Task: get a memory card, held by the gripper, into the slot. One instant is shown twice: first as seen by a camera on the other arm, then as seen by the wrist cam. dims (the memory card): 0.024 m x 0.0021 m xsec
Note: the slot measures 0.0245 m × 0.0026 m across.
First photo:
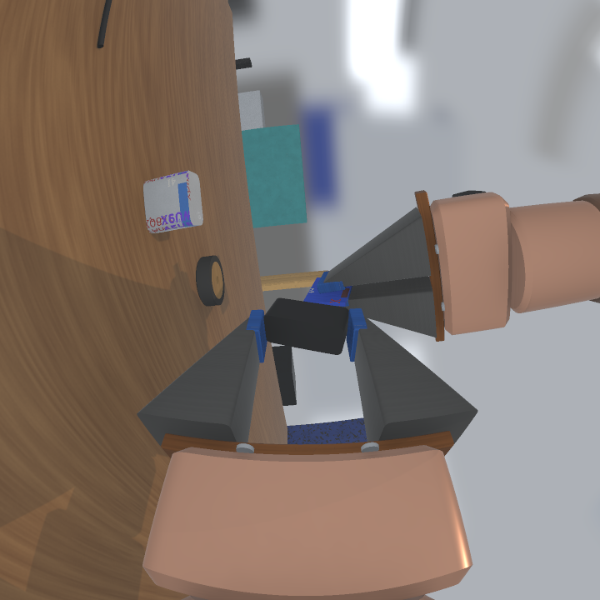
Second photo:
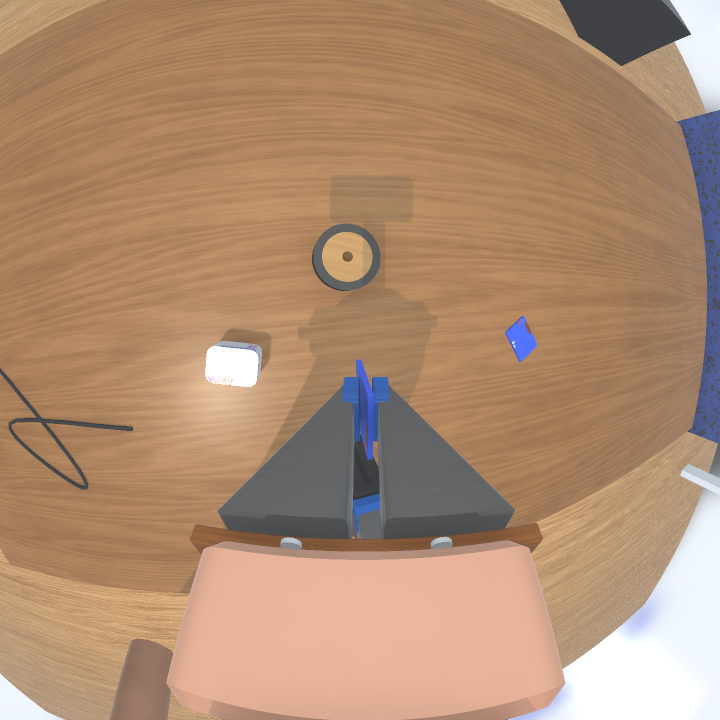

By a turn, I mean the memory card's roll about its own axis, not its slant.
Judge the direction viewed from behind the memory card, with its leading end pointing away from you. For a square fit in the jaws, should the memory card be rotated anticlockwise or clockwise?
clockwise
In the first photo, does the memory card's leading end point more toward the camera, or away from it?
toward
